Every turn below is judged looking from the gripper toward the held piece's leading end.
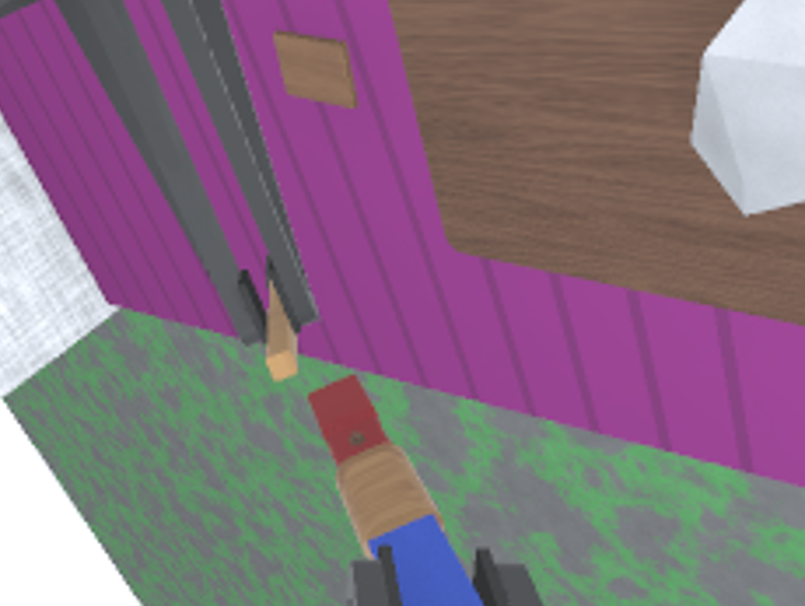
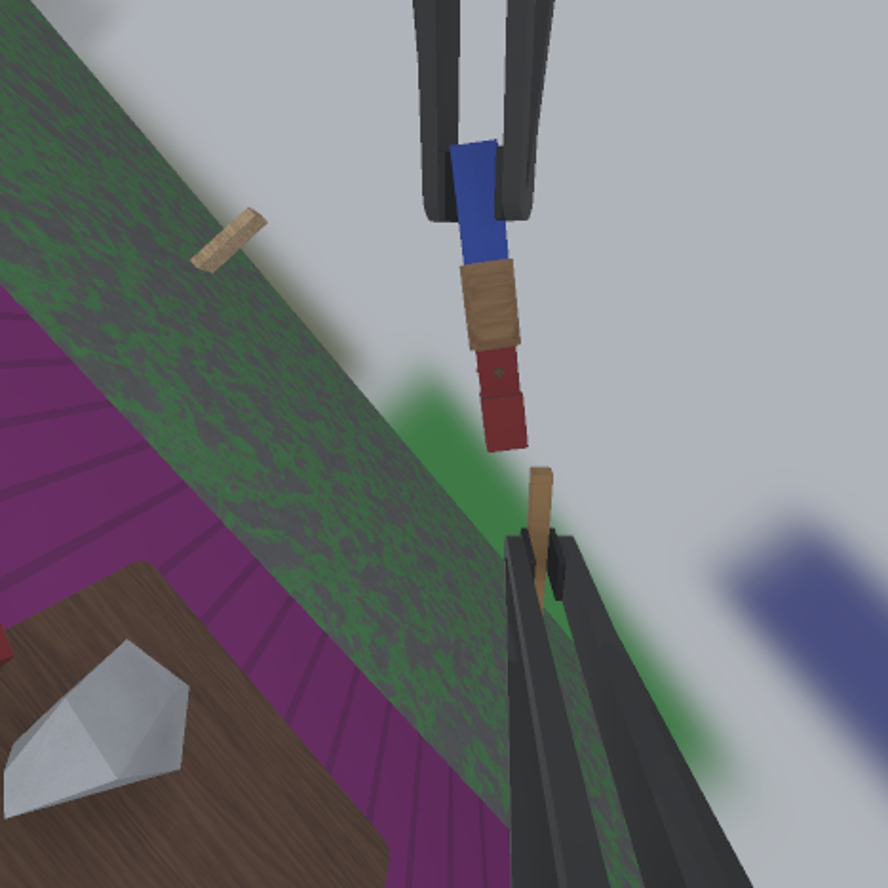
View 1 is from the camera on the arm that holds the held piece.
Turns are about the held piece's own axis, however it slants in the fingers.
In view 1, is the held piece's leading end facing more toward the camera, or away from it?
Away
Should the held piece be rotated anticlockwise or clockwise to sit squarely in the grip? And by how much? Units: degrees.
24° clockwise
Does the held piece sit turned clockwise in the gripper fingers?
No
